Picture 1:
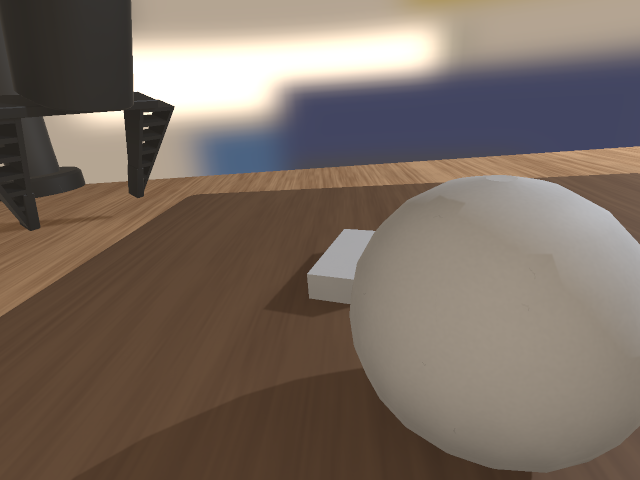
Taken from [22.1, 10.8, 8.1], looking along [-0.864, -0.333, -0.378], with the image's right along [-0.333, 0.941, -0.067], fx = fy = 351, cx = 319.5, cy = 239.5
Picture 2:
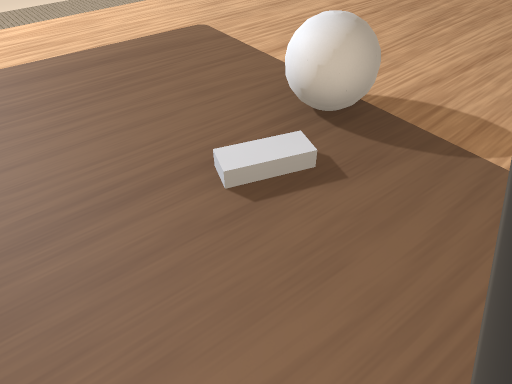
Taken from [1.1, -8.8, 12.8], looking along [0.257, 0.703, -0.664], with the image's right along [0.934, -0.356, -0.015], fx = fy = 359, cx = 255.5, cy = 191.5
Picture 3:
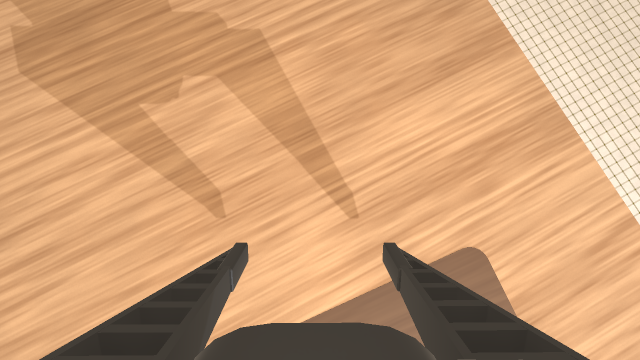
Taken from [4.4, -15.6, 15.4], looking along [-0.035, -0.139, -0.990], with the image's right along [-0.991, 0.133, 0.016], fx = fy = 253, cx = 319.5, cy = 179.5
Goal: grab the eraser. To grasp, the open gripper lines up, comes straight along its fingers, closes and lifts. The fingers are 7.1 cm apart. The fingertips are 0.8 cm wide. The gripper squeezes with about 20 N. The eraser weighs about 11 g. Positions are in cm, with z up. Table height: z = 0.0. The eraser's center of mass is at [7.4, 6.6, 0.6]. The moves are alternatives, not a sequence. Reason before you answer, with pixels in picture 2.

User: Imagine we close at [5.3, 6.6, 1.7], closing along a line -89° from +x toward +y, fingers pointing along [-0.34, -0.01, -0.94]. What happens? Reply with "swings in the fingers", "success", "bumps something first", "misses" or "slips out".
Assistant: Open fingertips: [210, 119] and [253, 190]
Their height above the table: 1.7 cm
Way in: clear.
Between the pads: nothing. They close 0.4 cm short of it.
Answer: misses

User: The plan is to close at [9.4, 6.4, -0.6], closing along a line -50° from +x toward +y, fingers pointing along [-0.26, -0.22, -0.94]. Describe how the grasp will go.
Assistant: Open fingertips: [246, 152] and [354, 186]
Their height above the table: -0.6 cm
Way in: a finger hits the table at [369, 174].
Answer: A finger hits the table on the way in.
